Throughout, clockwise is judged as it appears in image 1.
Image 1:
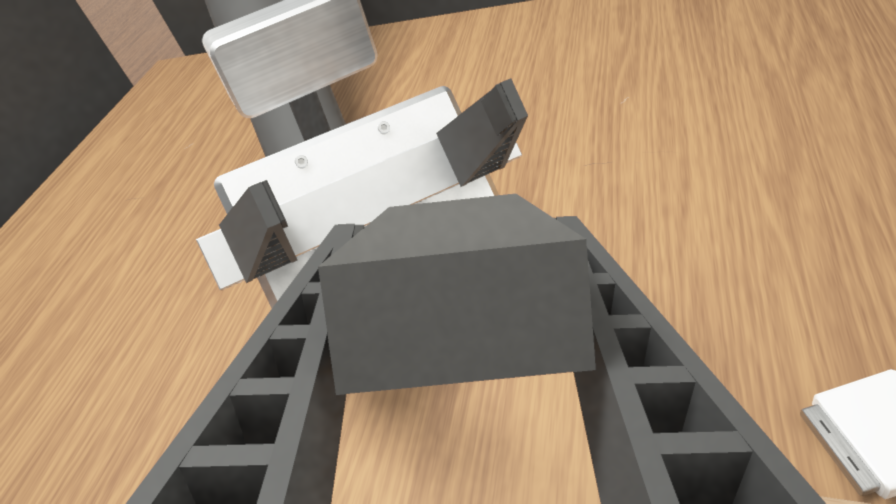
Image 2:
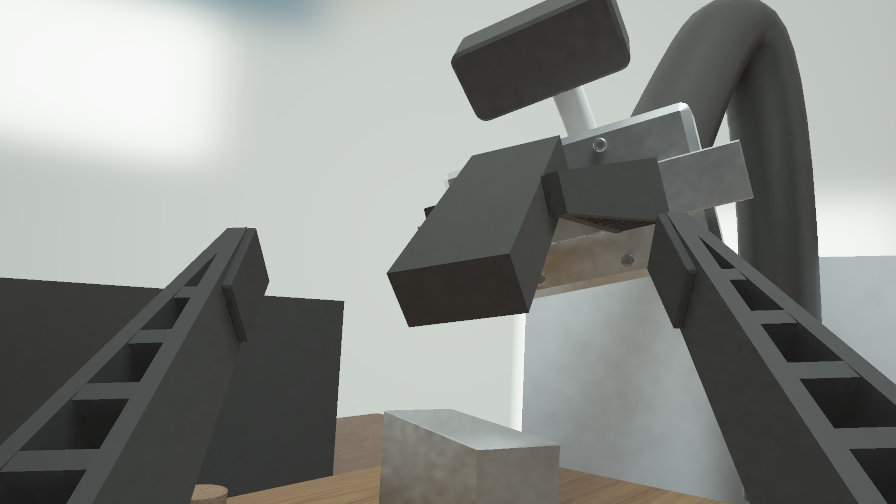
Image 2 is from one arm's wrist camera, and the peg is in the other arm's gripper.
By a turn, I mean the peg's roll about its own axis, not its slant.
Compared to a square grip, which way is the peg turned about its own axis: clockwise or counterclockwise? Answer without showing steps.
counterclockwise
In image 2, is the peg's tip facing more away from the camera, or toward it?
toward
